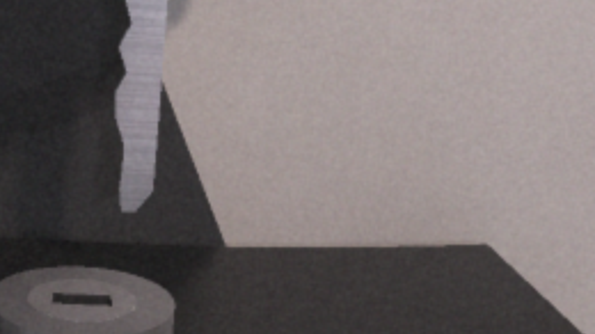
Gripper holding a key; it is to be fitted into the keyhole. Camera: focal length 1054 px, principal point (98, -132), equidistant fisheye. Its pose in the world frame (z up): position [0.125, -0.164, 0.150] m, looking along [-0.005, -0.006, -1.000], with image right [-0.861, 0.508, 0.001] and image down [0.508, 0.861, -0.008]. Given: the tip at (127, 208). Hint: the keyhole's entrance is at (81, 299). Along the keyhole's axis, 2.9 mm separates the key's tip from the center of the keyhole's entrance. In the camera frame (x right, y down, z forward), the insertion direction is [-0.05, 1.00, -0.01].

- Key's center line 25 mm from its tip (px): (141, 24)
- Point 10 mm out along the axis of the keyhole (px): (86, 216)
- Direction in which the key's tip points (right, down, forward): [-0.07, 1.00, -0.04]
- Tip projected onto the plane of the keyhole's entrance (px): (126, 228)

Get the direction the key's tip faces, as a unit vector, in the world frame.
[0.57, 0.82, 0.04]

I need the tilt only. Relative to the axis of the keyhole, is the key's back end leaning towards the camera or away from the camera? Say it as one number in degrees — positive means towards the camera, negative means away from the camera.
-2

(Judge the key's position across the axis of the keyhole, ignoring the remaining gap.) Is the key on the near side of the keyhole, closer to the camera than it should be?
No

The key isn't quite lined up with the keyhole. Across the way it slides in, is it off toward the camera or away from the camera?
away

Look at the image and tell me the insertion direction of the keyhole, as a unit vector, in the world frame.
[0.55, 0.83, 0.00]

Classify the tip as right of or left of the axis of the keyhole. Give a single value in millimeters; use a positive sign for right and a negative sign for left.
+4.9

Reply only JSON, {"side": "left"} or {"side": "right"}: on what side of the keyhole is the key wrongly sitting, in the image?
{"side": "right"}

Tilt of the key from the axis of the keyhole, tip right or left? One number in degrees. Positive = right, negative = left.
-1

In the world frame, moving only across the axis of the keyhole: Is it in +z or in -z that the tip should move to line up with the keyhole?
+z
